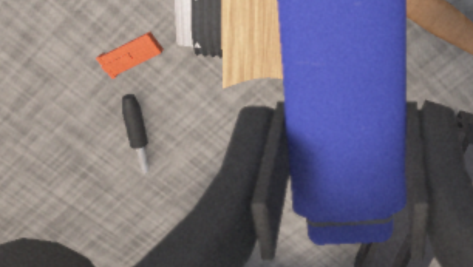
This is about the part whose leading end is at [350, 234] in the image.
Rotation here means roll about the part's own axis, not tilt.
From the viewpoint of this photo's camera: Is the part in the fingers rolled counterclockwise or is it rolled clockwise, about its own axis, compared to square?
Counterclockwise
